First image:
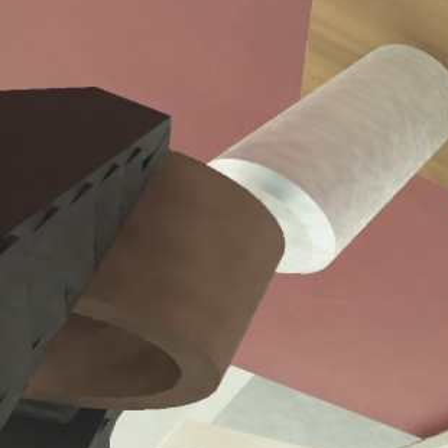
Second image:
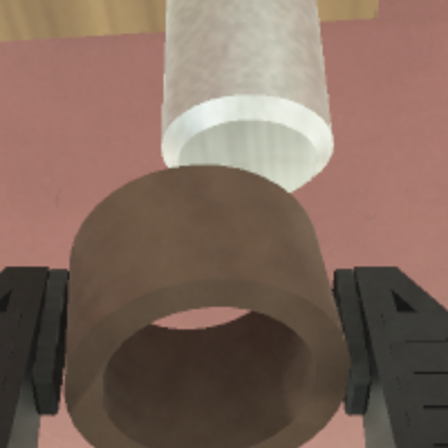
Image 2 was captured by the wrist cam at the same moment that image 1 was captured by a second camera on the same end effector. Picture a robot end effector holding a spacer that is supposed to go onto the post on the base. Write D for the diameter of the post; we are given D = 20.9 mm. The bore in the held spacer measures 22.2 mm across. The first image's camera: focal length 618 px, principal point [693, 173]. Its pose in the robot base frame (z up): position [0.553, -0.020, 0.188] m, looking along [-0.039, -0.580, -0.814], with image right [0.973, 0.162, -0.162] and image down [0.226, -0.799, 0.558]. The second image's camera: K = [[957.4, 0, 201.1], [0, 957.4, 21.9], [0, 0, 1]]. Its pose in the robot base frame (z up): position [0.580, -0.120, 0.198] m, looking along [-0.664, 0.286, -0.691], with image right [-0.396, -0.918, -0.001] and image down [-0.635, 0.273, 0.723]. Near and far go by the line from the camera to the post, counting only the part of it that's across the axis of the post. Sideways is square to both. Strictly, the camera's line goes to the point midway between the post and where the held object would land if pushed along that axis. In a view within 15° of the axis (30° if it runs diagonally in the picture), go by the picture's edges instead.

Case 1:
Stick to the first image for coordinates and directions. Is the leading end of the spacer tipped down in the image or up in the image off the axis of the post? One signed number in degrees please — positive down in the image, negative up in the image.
-18

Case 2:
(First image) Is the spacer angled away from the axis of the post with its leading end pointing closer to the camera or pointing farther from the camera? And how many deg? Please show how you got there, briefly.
If it were straight, the spacer would be seen about 62° from end-on
It's seen about 61° from end-on
Its rear end leans 62 - 61 = 1° closer to the camera, so its leading end points farther from the camera
=> farther, 1°

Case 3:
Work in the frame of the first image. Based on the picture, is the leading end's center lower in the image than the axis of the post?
no

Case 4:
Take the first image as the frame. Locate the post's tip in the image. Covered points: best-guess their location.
[255, 228]

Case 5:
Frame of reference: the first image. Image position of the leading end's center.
[149, 215]

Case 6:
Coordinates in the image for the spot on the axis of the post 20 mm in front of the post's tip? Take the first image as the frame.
[126, 338]

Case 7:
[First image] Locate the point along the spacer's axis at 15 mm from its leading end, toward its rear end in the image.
[70, 327]

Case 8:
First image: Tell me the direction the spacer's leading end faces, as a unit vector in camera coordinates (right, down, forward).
[-0.04, -0.74, 0.67]

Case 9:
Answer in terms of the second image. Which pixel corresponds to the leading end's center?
[194, 262]

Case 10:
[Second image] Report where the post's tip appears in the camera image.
[247, 162]

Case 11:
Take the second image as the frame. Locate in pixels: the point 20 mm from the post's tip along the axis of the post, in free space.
[253, 318]

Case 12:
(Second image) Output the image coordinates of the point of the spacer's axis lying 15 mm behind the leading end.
[206, 362]

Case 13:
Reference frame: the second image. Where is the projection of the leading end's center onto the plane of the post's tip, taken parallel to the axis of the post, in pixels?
[195, 196]

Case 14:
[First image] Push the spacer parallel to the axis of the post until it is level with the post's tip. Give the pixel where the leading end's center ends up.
[209, 172]
